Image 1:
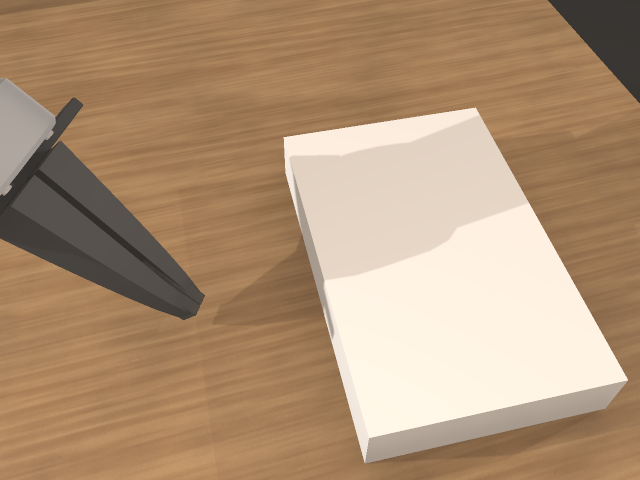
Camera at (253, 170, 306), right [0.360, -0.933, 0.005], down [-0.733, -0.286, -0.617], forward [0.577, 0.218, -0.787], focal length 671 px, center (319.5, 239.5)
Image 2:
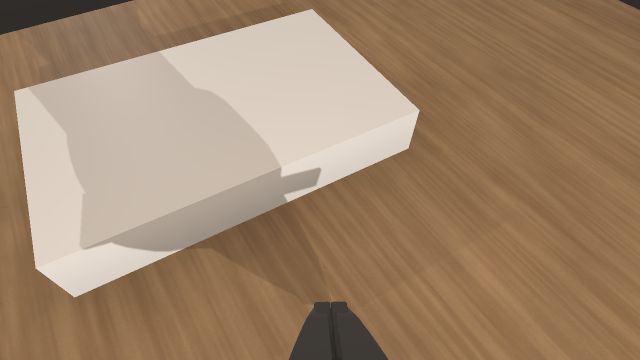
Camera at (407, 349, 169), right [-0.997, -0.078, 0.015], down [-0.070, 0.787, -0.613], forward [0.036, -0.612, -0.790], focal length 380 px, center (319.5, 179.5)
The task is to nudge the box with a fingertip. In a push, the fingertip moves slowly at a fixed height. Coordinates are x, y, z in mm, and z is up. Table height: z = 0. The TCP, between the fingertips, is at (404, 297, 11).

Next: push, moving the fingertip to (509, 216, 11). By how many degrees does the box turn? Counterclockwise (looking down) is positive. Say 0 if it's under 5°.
-29

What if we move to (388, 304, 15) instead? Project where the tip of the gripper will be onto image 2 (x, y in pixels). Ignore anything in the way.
(369, 333)

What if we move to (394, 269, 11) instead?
(355, 256)
